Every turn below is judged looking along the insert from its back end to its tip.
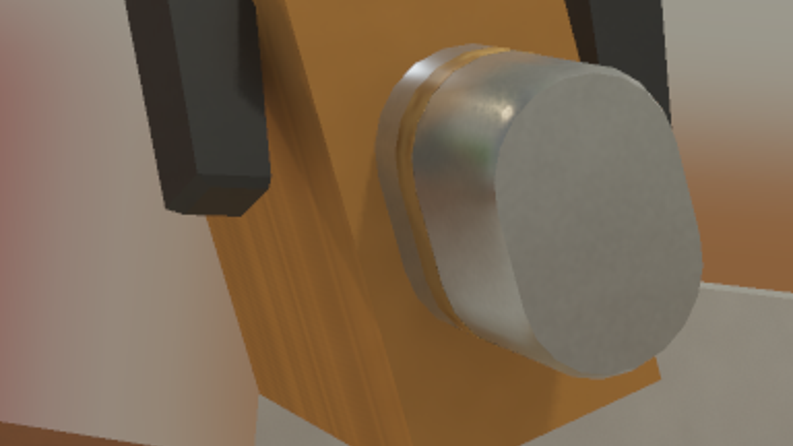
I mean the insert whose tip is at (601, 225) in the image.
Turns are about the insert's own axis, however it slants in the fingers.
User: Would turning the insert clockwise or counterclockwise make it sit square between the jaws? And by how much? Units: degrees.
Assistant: Counterclockwise, 23 degrees
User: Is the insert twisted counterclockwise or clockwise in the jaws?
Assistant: Clockwise
